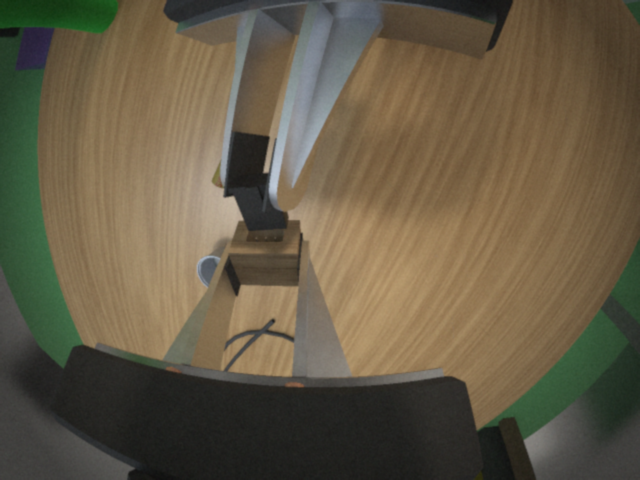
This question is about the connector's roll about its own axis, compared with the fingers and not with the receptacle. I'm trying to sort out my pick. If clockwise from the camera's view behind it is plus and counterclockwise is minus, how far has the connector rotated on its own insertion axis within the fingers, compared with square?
-27°
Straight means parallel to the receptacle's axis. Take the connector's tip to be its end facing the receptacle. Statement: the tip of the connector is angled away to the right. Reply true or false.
true
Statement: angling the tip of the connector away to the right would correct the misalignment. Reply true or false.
false
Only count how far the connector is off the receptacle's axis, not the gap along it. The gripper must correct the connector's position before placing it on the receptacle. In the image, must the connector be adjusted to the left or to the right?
To the left
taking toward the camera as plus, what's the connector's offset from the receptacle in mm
+5 mm
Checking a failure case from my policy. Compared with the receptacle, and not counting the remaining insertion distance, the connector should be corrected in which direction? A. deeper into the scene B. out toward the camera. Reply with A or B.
A
